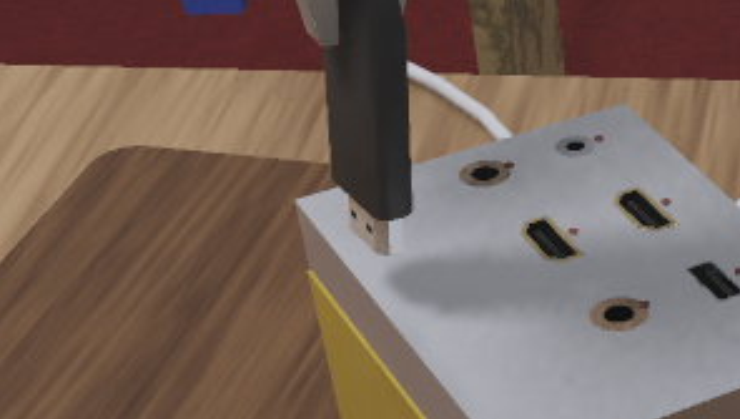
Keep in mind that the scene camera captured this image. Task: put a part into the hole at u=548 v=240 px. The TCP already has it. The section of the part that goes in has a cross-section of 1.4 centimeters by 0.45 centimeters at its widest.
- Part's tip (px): (374, 239)
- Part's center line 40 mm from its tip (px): (363, 35)
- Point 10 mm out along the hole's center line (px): (543, 196)
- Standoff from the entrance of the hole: 11.0 mm
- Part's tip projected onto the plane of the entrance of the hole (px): (383, 288)
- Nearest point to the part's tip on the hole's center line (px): (542, 191)
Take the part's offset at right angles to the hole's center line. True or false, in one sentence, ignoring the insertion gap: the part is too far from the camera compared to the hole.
False, it is not too far from the camera.
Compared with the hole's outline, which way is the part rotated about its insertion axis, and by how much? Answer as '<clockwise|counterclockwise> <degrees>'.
counterclockwise 6
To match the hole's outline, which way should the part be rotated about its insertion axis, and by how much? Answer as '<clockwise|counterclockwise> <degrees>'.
clockwise 6
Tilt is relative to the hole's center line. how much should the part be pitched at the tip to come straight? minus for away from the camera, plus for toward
-2°
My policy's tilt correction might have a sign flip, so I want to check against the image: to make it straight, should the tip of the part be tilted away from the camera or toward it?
The tip should be tilted away from the camera.
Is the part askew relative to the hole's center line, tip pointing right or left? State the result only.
Left
